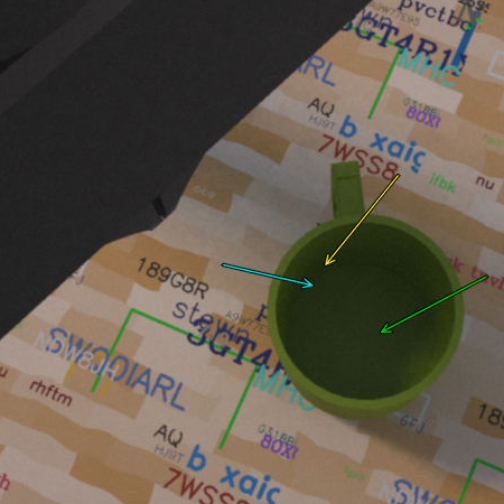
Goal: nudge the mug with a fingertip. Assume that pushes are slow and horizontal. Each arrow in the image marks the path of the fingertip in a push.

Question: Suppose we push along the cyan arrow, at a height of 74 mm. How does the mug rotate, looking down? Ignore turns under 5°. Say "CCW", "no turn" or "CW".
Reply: no turn

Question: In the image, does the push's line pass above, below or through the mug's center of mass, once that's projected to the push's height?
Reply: Through it

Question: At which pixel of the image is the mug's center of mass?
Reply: (360, 314)

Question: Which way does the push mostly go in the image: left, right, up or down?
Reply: right
